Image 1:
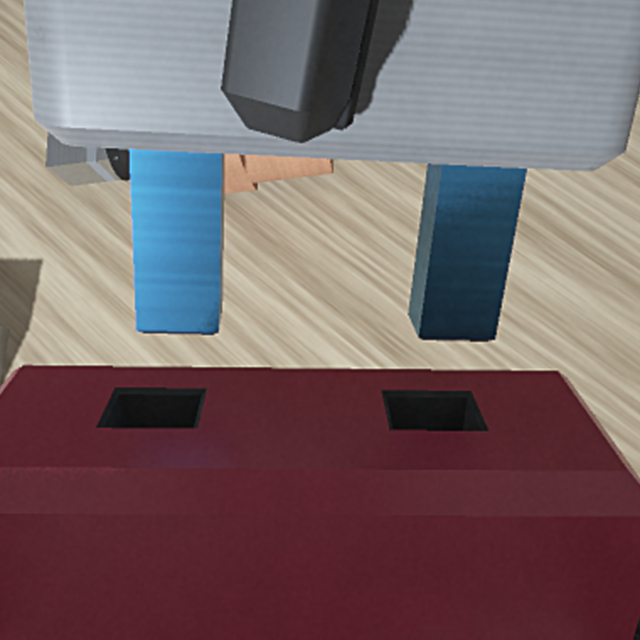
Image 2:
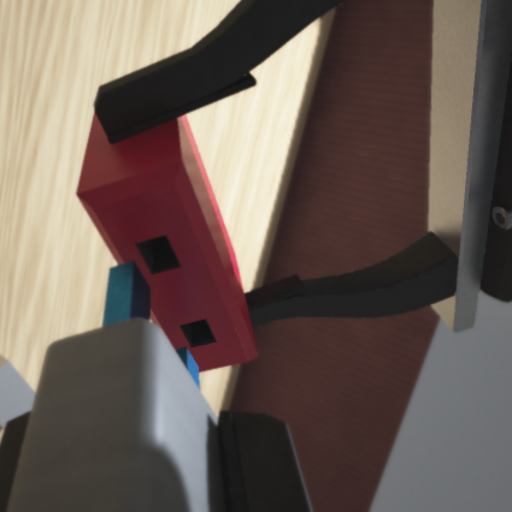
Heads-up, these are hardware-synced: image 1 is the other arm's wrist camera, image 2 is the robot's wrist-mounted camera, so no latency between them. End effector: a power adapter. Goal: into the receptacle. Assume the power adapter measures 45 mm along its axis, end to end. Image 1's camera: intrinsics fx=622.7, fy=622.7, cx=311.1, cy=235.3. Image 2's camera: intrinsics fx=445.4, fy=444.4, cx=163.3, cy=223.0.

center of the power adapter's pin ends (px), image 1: [317, 328]
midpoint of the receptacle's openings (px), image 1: [294, 408]
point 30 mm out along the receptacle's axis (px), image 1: [301, 3]
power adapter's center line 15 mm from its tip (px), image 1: [331, 147]
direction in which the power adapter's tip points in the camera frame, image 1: [-0.06, 0.94, 0.34]
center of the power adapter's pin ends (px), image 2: [158, 320]
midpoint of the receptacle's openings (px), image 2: [180, 297]
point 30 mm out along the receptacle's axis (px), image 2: [193, 480]
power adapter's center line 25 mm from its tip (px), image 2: [158, 478]
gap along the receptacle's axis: 5 mm
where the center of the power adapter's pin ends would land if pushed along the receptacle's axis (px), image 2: [158, 296]
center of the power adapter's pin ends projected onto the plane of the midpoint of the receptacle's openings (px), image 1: [315, 383]
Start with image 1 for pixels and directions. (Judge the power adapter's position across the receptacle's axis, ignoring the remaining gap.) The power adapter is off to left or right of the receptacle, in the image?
Right
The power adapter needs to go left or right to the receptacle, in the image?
Left
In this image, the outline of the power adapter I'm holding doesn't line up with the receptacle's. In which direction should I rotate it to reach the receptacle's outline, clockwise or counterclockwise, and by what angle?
Clockwise, 2.5°.
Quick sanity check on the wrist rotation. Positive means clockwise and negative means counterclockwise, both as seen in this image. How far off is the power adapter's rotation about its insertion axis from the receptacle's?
-2.5°
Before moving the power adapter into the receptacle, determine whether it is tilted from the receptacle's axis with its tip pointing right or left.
left
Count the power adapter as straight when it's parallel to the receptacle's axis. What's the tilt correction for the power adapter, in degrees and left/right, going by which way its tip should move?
2.3° right
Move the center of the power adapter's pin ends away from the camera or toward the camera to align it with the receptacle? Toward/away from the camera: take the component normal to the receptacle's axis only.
toward
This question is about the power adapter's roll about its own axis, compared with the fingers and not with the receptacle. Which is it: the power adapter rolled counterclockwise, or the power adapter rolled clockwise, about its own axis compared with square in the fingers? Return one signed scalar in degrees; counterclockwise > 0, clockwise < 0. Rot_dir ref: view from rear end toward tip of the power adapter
24.1
